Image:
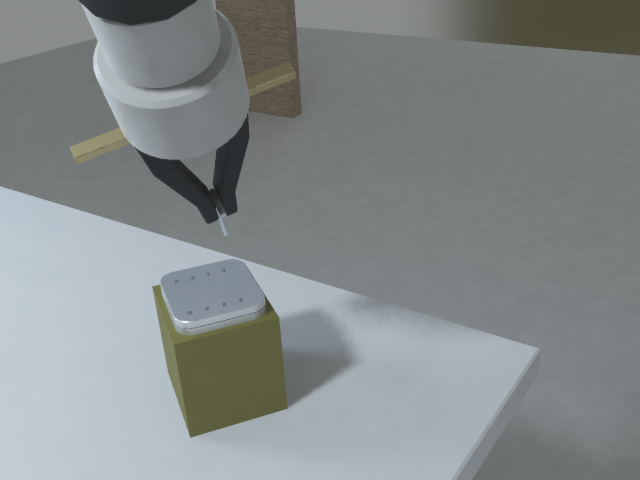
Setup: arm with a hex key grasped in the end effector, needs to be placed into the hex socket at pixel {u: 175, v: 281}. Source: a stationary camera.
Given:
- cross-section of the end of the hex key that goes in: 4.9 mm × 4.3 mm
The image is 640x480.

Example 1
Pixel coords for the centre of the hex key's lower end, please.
(226, 233)
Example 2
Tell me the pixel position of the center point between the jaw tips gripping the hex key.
(218, 208)
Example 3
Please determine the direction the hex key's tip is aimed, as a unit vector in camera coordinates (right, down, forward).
[0.05, 0.47, 0.88]
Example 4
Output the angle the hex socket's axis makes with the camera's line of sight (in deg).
61 degrees
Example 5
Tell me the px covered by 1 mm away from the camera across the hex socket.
0.7
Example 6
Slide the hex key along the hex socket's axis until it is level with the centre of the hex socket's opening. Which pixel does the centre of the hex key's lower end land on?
(230, 266)
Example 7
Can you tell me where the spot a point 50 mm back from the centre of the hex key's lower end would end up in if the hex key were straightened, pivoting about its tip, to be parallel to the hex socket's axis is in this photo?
(218, 171)
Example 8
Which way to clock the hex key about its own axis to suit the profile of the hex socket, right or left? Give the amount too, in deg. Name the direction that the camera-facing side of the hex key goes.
Can't tell exactly from this view: somewhere between 58 degrees left and 13 degrees right. A closer look or another angle would help.
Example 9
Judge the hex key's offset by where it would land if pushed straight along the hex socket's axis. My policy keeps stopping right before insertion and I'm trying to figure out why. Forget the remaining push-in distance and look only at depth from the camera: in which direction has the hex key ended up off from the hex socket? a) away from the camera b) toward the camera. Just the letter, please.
a
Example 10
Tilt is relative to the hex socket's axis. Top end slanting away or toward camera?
toward
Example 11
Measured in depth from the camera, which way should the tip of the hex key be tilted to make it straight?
Toward the camera
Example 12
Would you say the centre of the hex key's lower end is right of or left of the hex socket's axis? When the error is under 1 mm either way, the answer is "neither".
Right
